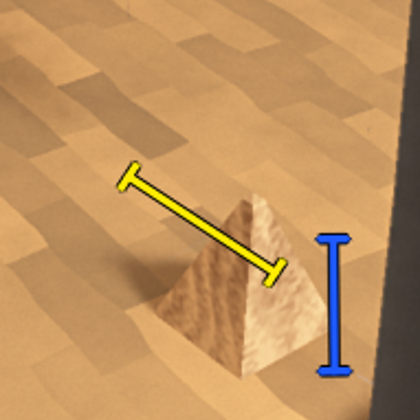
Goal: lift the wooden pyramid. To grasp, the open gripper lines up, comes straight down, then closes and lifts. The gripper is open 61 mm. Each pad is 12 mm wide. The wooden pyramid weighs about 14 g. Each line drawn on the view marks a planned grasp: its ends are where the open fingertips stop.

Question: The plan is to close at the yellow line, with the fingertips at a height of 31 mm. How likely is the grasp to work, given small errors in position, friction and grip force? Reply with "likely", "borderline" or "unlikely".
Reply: likely
